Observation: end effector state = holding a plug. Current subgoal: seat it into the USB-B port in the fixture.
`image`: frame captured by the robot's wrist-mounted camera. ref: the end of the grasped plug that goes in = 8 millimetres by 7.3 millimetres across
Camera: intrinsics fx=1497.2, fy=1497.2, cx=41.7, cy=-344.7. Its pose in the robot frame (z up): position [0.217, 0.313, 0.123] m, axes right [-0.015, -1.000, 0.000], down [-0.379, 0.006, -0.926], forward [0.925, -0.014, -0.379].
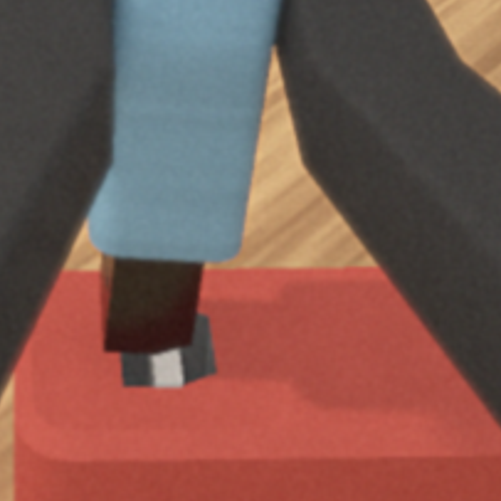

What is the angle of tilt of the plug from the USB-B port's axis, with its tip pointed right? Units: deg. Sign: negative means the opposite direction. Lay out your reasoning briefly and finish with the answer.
Tip at (144, 317)
30 mm back along its center line: (184, 14)
If it were straight, that would be at (155, 13)
The difference has a component of 29.6 px right
At about 13.45 px/mm, that's 29.6 / 13.45 = 2.2 mm
Its top leans asin(2.2 / 30) = 4° that way, so its tip points left
Answer: -4
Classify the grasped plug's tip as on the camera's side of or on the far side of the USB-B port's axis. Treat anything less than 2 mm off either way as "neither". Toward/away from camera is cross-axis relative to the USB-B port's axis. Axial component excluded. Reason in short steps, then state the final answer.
Tip at (144, 317), USB-B port at (166, 344)
Gap along the axis ≈ 1.9 mm
Pushed straight in, it lands at (144, 335)
Its miss has a component of 7.3 px away from the camera
Scale that way ≈ 9.67 px/mm
Offset = 7.3 / 9.67 = 0.8 mm
Answer: neither
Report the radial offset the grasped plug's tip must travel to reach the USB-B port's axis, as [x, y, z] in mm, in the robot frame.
[-1.0, -1.7, 0.0]
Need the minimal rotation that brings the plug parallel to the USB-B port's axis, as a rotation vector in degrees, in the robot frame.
[-4, 0, 0]
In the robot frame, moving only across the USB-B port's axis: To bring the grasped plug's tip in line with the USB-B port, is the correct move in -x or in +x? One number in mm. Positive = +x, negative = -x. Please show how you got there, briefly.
Move right ≈ 1.8 mm, along [-0.11, -0.99, 0.00]
Move away from the camera ≈ -0.8 mm, along [0.99, -0.11, 0.00]
x: 1.8 × -0.11 + -0.8 × 0.99 = -1.0 mm
Answer: -1.0
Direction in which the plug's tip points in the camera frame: [-0.07, 0.92, 0.38]
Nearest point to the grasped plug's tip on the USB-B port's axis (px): (166, 326)
